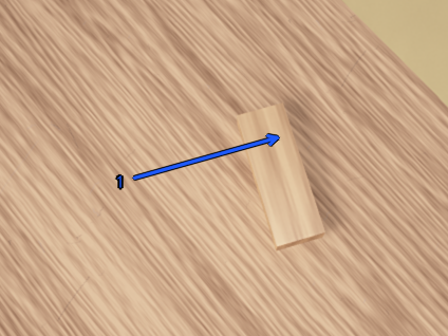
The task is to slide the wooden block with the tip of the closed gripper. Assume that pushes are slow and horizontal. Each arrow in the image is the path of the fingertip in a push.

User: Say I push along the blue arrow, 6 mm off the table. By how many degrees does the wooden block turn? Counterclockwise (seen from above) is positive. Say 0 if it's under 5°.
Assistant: -33
